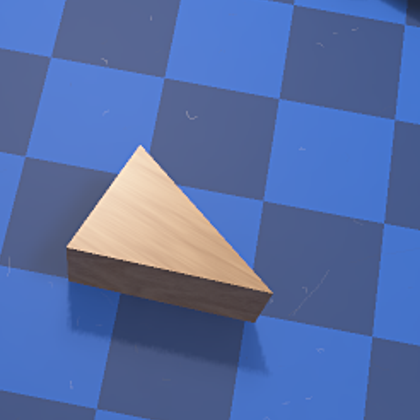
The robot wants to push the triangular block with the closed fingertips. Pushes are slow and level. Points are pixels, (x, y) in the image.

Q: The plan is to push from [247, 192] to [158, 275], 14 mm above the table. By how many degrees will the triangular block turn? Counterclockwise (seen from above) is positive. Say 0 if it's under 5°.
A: -57
